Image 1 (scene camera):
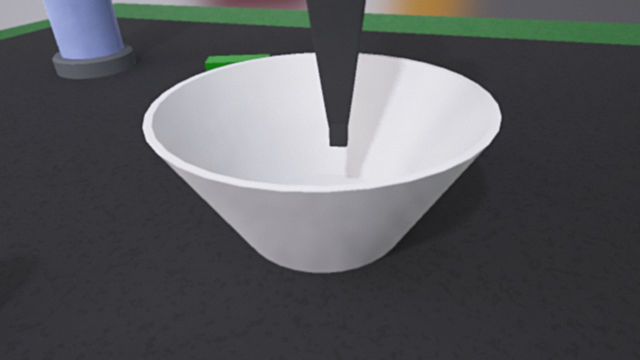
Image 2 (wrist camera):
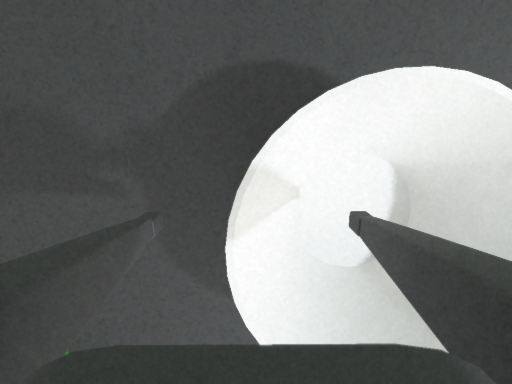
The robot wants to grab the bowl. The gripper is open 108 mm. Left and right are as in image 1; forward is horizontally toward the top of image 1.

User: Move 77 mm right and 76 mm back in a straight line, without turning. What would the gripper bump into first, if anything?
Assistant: The bowl
